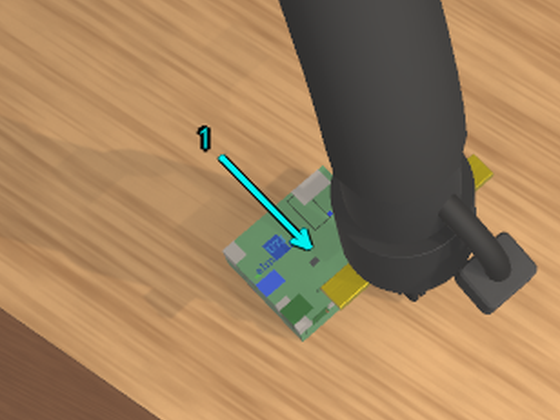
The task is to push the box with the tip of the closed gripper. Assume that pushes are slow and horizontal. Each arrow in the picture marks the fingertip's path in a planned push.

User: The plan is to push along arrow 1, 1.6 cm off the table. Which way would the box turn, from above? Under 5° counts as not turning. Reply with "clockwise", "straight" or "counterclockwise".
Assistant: straight
